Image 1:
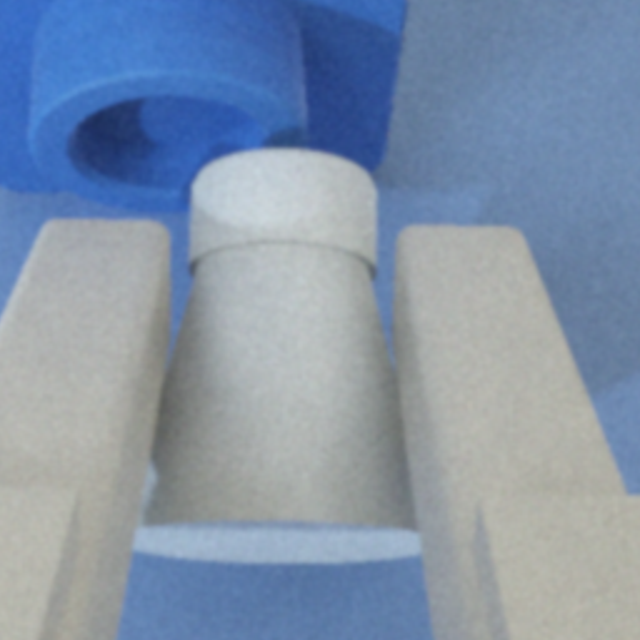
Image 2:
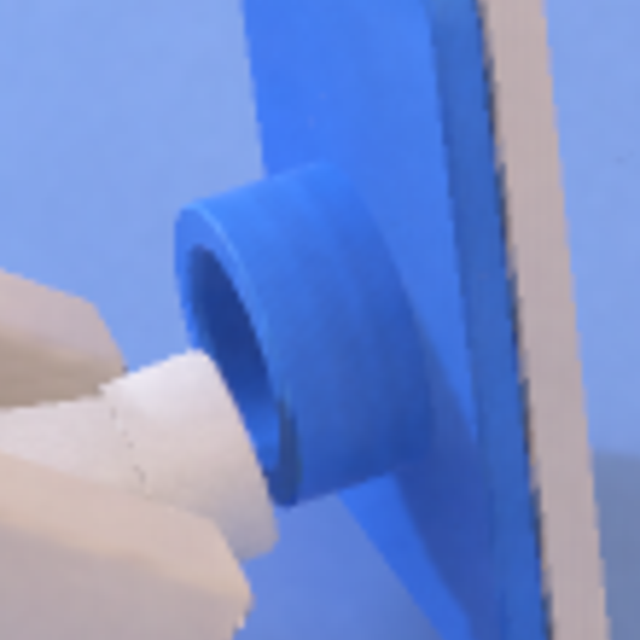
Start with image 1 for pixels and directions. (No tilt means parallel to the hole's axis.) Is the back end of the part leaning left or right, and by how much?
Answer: Left, 3.7°
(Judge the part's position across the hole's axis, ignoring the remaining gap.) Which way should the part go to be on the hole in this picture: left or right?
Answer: left
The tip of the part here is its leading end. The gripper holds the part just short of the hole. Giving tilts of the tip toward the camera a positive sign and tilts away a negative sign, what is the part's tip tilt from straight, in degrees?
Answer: +6.2°
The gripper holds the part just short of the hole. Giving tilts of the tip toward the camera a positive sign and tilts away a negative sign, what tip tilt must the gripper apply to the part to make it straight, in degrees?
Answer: -6.2°
